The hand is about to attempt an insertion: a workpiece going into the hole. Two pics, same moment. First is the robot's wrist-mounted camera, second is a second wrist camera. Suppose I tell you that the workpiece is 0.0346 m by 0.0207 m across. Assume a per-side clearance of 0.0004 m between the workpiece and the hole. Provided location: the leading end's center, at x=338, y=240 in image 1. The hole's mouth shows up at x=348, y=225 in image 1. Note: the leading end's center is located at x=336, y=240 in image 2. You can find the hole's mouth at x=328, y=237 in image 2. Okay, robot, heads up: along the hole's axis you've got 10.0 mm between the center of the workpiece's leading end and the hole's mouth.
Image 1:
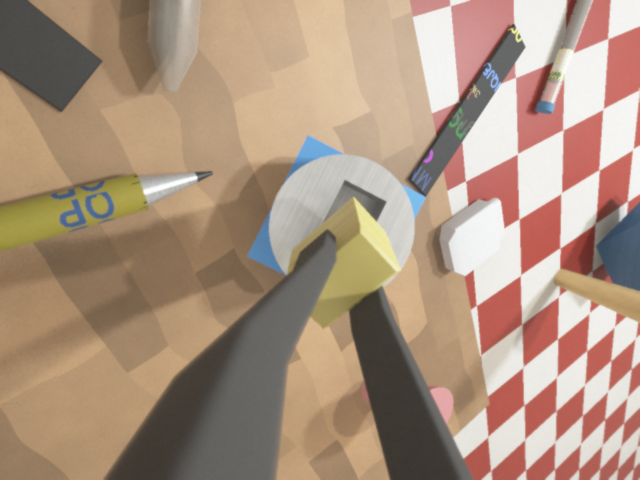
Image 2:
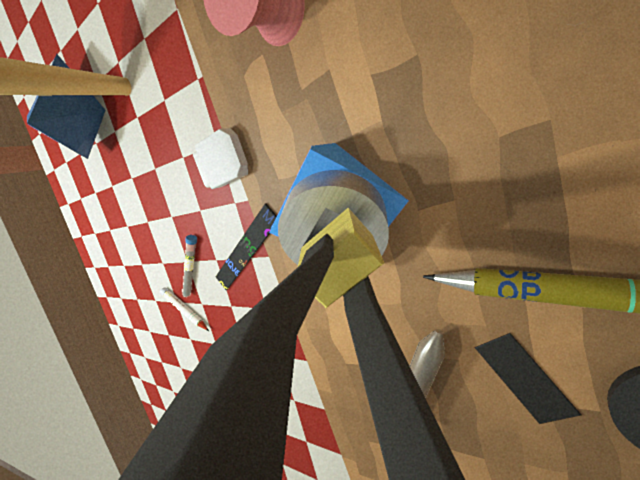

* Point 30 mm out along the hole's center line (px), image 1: x=359, y=229
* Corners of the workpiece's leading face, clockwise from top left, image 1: x=296, y=248, x=352, y=200, x=381, y=231, x=324, y=277
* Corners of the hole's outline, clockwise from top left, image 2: x=325, y=207, x=359, y=223, x=330, y=264, x=300, y=250
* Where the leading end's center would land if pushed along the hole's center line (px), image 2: x=337, y=230
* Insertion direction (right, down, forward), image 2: [0.11, -0.59, 0.80]
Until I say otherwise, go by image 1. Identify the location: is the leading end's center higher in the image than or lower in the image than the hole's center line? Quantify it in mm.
Lower, 5.6 mm
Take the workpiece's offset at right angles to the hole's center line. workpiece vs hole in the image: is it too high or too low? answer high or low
low
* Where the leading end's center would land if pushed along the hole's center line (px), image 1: x=335, y=238
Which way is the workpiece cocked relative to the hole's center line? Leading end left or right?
Right
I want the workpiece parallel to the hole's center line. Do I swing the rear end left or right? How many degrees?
Right, 5°
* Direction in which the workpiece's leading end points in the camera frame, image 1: [0.02, -0.34, 0.94]
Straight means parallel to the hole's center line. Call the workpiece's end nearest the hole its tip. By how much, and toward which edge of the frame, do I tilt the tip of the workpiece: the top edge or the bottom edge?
16° toward the bottom edge
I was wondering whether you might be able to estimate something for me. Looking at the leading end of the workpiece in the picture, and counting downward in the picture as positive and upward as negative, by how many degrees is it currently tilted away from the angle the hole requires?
-16°
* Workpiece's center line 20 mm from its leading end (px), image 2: x=337, y=254
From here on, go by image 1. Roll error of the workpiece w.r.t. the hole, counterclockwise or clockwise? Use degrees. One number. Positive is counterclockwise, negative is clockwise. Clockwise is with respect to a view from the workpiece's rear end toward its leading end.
-20
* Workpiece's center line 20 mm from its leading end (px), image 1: x=339, y=258
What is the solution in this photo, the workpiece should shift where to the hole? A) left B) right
B
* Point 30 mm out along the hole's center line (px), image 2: x=323, y=271
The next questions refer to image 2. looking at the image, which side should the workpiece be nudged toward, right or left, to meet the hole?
left
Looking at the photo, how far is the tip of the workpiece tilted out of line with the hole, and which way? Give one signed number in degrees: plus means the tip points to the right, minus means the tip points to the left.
-3°
